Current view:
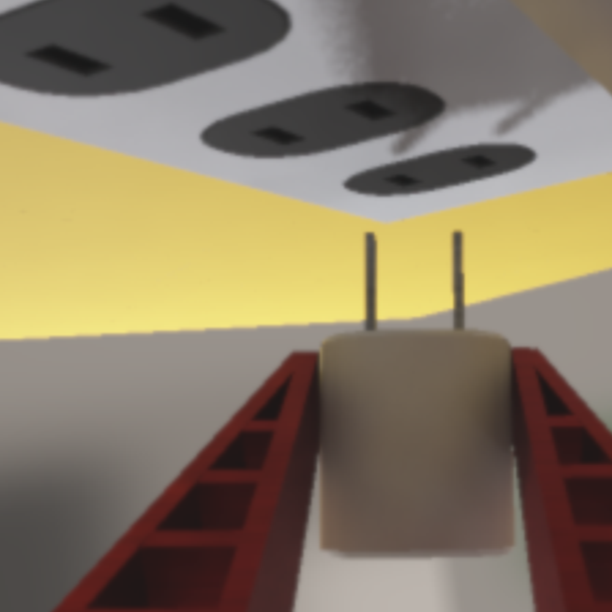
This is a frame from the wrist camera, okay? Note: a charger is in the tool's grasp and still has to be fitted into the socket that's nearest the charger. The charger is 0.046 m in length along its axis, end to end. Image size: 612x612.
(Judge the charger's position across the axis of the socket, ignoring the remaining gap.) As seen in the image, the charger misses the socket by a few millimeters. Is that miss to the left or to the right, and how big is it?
To the left, 5.3 mm

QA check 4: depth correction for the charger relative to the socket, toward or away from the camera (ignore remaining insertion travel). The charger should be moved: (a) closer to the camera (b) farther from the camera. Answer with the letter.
b

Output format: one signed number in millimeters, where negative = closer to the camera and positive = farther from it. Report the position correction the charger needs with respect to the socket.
4.5

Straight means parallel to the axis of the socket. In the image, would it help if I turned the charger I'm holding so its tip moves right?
No

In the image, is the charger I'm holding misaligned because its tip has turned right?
Yes

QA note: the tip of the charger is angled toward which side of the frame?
Right

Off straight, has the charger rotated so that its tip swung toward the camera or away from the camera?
Away from the camera

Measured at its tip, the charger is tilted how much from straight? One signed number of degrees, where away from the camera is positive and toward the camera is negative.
+4.2°

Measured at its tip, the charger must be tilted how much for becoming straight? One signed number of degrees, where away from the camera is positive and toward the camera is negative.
-4.2°
